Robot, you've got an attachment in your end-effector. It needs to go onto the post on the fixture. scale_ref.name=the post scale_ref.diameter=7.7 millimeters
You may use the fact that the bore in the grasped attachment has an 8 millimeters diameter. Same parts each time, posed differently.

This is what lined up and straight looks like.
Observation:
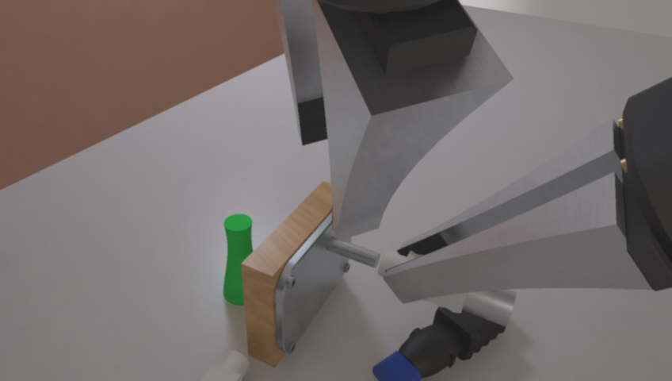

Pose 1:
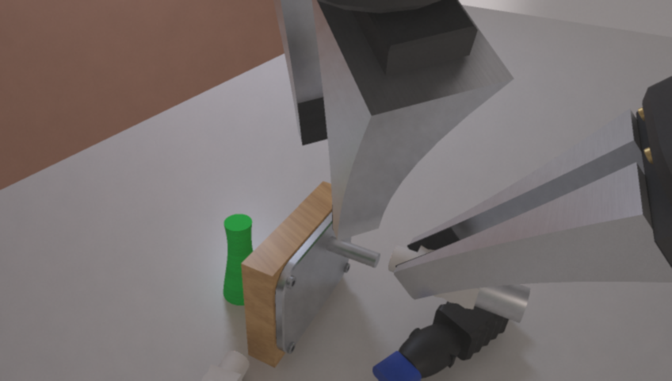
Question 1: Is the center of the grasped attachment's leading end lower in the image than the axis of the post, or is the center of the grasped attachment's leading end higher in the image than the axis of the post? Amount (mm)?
3.7 mm higher
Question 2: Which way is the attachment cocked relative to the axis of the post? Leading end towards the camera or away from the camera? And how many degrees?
0°
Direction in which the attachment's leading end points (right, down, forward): [-0.90, -0.29, 0.34]

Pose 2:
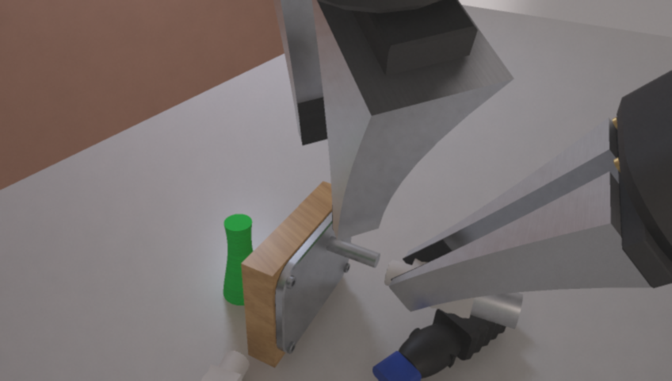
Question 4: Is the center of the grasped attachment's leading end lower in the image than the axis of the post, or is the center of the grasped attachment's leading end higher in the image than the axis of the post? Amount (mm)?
3.4 mm lower
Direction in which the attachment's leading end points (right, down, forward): [-0.91, -0.23, 0.33]

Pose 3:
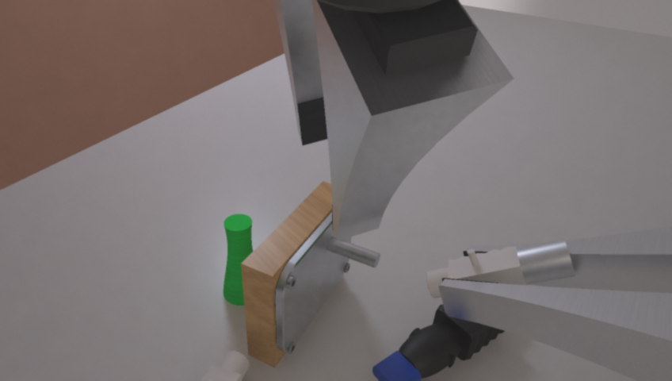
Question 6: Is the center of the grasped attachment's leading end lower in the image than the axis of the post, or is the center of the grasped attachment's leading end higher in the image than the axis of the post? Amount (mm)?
2.1 mm lower
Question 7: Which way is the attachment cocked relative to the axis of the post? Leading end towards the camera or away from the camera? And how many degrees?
11° away
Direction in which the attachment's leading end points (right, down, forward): [-0.89, 0.27, 0.37]

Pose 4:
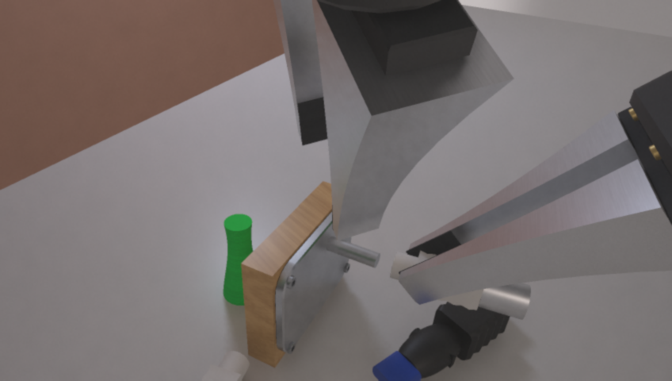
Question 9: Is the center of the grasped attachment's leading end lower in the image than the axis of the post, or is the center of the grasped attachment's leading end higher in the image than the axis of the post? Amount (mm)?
0.8 mm higher
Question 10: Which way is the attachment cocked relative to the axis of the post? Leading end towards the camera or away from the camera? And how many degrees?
6° towards
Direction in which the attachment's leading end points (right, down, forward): [-0.94, -0.24, 0.24]
